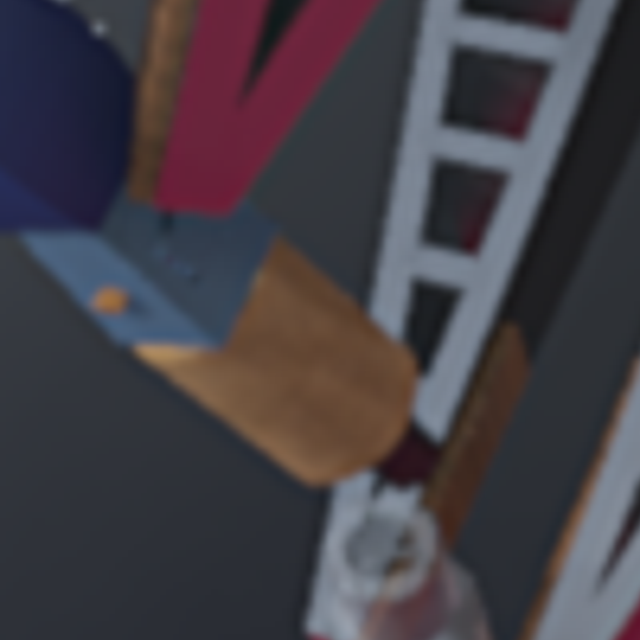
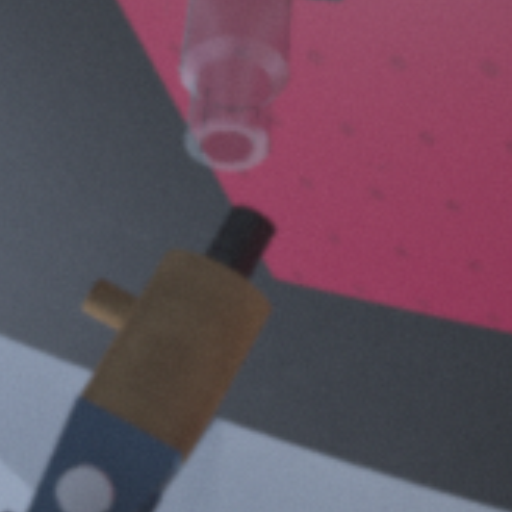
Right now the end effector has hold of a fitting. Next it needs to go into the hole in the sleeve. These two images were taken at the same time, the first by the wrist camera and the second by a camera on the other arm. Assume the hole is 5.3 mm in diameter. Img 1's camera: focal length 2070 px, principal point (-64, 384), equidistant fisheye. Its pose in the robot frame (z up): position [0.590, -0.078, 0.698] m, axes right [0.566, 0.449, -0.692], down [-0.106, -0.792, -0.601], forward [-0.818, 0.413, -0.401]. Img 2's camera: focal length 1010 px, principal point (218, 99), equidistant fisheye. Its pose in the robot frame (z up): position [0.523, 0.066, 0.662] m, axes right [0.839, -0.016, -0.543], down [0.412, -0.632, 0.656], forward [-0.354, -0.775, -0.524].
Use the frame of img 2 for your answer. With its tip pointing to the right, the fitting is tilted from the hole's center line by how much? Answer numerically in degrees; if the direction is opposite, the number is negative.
24
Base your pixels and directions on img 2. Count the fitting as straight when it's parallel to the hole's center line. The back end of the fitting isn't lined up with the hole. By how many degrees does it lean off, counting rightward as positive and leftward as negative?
-24°
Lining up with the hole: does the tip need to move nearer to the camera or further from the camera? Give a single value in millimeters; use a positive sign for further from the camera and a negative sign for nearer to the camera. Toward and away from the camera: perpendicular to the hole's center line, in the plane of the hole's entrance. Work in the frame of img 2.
1.8
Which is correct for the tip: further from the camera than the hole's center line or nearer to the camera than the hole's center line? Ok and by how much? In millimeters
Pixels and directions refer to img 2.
1.8 mm nearer
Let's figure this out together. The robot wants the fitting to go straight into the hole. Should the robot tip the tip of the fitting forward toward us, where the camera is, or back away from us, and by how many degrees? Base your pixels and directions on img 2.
Back away from us, 10 degrees.
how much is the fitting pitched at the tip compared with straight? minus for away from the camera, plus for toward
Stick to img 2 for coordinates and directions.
+10°
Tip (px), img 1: (412, 462)
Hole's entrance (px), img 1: (382, 545)
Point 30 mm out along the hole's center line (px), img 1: (298, 276)
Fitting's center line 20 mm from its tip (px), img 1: (224, 306)
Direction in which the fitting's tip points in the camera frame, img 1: [0.71, 0.49, 0.51]
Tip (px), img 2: (254, 218)
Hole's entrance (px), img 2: (227, 148)
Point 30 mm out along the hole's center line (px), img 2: (201, 436)
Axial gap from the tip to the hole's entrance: 9.2 mm
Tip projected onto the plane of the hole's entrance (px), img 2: (259, 139)
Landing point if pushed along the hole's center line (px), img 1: (432, 535)
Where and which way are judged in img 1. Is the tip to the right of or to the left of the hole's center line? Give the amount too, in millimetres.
3.5 mm right
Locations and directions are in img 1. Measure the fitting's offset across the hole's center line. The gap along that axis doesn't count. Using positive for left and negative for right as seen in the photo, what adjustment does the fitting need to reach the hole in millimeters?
+3.5 mm
